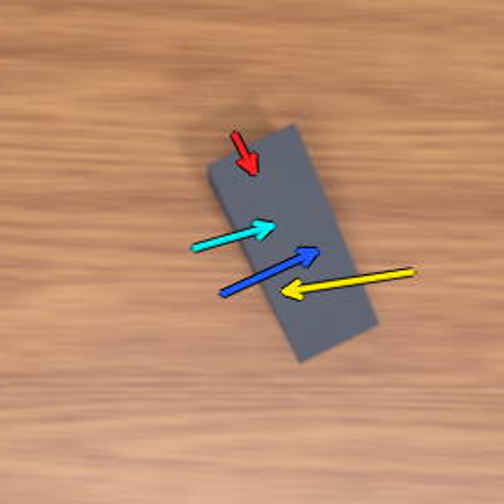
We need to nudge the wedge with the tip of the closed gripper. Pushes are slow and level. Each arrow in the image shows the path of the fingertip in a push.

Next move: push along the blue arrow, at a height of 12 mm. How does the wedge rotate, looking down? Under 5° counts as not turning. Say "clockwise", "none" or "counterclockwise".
counterclockwise
